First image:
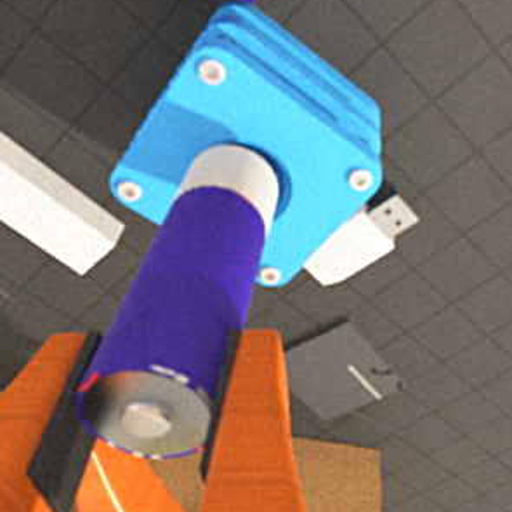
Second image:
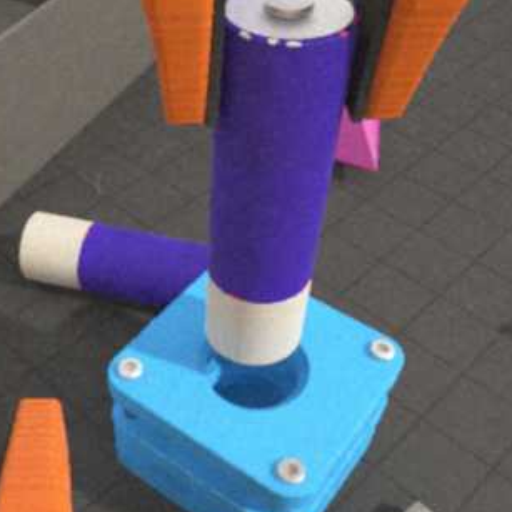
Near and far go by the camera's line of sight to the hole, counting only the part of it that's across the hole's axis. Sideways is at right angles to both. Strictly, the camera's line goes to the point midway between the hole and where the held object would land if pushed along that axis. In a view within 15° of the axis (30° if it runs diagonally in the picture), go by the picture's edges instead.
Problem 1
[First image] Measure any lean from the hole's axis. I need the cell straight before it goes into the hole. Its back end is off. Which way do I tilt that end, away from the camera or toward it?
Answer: Away from the camera.

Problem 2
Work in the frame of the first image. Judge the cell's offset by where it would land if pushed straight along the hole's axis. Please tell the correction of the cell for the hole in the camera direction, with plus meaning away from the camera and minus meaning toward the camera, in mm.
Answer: +4 mm

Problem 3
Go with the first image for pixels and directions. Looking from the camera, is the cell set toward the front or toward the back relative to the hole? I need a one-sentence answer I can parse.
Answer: It is set toward the front.

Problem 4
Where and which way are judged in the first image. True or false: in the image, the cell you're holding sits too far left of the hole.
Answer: True

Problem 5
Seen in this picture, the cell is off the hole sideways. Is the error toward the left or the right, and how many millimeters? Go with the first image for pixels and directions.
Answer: Toward the left, 2 mm

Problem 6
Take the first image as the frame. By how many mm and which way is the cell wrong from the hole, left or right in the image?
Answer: 2 mm left
